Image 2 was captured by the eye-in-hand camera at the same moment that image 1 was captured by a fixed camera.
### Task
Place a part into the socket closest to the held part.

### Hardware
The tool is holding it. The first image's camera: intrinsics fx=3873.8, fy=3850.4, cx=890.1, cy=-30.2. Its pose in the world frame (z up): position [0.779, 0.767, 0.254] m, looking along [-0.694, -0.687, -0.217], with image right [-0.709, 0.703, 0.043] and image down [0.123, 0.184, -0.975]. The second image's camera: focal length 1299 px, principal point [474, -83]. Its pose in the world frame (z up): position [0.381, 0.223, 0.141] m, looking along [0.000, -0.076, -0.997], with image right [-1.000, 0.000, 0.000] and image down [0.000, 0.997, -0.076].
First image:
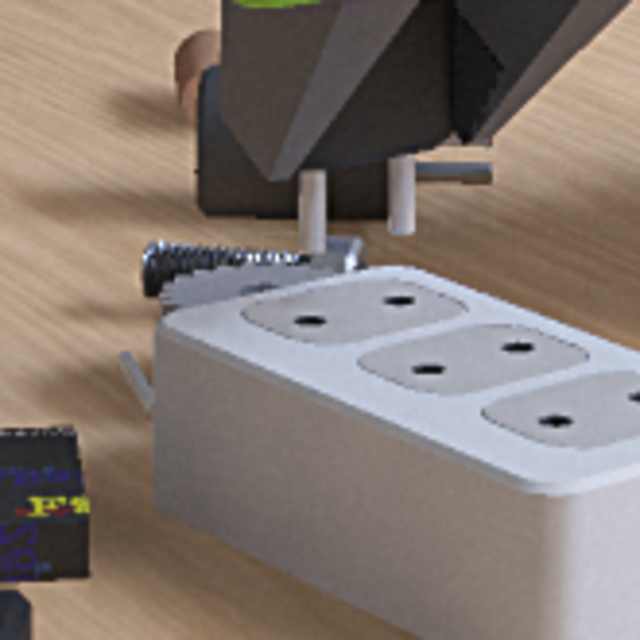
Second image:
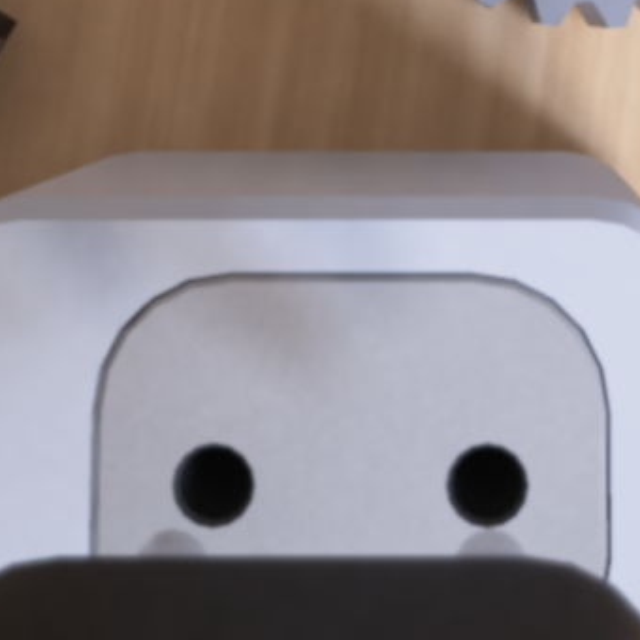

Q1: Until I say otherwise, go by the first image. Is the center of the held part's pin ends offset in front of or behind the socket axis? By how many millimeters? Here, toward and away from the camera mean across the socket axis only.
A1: 0 mm
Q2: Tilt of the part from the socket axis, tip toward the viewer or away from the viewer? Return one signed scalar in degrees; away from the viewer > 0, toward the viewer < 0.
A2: 0
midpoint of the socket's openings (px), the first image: [354, 310]
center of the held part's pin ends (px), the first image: [357, 242]
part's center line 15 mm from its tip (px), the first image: [358, 158]
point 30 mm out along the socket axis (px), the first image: [357, 143]
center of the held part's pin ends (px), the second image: [332, 563]
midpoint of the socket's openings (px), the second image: [350, 485]
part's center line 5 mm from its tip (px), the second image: [322, 601]
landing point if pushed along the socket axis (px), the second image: [351, 489]
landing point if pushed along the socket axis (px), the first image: [356, 311]
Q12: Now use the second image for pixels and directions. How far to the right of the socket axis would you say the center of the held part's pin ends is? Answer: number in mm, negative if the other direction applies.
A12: 0
